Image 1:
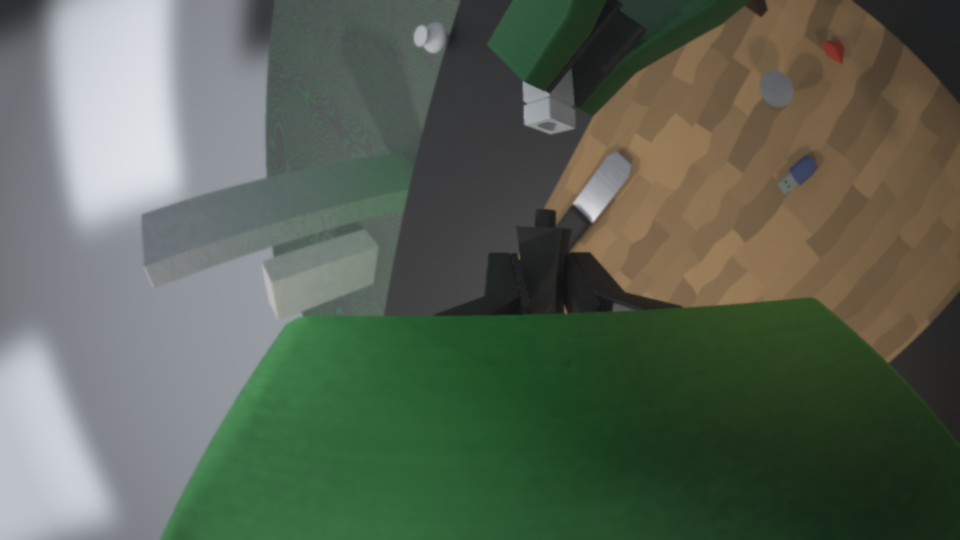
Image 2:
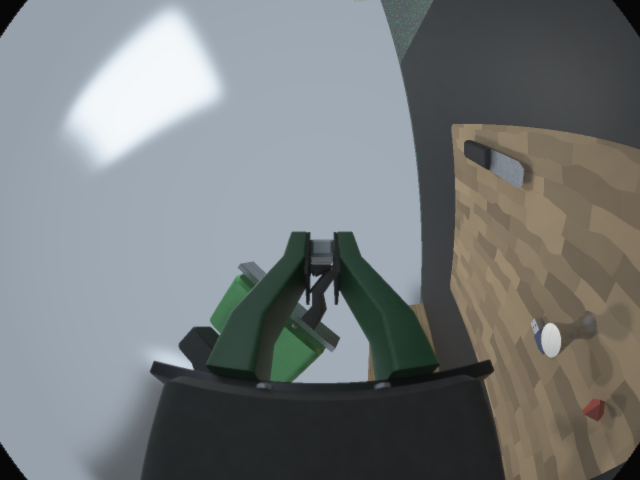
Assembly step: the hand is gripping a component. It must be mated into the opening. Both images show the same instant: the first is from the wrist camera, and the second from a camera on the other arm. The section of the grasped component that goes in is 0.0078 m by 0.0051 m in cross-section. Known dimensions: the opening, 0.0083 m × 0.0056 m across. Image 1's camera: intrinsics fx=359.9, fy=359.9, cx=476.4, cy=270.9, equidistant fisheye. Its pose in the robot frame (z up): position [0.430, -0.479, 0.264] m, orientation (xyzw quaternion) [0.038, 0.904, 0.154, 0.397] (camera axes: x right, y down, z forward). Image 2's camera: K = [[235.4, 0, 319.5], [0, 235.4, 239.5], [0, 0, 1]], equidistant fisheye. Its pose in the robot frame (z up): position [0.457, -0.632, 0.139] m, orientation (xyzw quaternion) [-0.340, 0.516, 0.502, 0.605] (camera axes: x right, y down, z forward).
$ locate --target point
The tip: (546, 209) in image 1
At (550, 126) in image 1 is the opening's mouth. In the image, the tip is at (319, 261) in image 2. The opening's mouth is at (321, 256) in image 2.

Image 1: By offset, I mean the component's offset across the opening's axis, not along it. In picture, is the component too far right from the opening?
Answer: No
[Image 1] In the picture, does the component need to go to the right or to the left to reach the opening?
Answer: It needs to go to the right.
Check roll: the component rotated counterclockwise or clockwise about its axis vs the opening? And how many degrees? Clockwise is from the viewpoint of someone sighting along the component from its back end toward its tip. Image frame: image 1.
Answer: 24.3° clockwise
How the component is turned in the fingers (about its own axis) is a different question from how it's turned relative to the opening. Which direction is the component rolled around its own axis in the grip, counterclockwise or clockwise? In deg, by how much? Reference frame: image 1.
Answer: 25.3° counterclockwise
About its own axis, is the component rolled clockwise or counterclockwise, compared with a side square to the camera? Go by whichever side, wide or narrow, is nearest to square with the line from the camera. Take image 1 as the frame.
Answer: counterclockwise
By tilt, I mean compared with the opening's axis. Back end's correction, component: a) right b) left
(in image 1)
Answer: a
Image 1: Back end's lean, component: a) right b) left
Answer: b
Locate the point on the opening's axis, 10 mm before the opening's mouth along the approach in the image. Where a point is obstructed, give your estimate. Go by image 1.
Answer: (551, 159)
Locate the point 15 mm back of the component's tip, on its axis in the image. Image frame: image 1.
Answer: (543, 263)
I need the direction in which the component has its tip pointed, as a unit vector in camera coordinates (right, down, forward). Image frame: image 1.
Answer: [0.03, -0.99, -0.12]
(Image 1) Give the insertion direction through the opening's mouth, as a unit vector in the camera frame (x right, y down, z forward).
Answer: [0.00, -1.00, -0.08]
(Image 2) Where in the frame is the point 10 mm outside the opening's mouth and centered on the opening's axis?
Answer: (321, 260)
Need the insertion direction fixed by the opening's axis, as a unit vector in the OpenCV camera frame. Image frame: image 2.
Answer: [0.00, -0.28, -0.96]
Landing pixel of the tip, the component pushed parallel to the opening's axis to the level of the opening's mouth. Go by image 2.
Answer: (319, 254)
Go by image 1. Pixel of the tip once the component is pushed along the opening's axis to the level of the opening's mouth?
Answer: (543, 126)
